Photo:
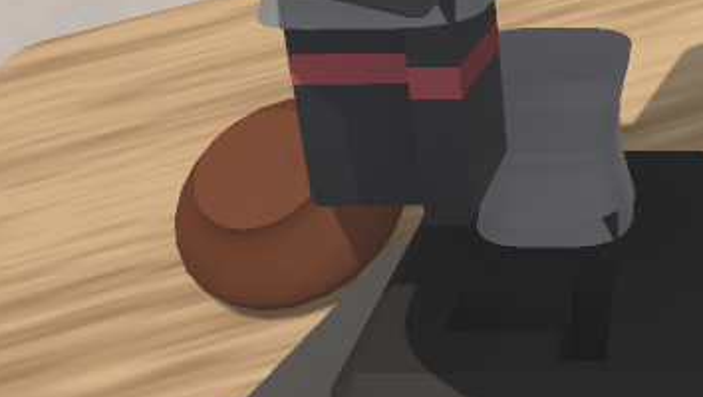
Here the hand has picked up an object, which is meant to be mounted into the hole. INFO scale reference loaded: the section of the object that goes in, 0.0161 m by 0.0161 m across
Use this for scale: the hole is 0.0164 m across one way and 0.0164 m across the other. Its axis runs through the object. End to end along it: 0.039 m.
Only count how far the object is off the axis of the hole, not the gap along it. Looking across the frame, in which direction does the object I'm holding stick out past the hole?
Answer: To the left.
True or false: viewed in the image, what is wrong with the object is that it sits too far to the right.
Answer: False
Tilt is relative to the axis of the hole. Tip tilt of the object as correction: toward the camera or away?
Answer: As correction, the tip should be tilted 3.5° away from the camera.
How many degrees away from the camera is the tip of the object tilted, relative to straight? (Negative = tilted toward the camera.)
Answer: -3.5°
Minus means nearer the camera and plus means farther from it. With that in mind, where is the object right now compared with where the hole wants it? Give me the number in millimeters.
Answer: +3.1 mm
